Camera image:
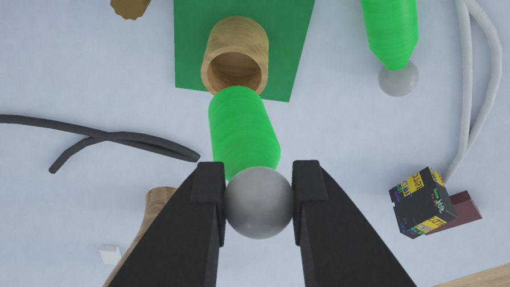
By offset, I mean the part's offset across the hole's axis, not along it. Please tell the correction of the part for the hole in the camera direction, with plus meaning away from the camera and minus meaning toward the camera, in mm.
+3.0 mm
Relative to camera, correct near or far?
Far
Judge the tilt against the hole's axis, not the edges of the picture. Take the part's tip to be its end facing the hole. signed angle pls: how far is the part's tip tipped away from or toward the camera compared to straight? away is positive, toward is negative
+12.9°
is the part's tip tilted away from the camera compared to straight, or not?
yes
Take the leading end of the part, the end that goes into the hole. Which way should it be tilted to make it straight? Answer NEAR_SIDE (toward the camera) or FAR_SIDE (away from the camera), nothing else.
NEAR_SIDE
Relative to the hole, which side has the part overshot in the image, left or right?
Right
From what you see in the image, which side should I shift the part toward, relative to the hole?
The left
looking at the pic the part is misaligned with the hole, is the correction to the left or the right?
to the left
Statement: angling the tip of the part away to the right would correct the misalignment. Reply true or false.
true
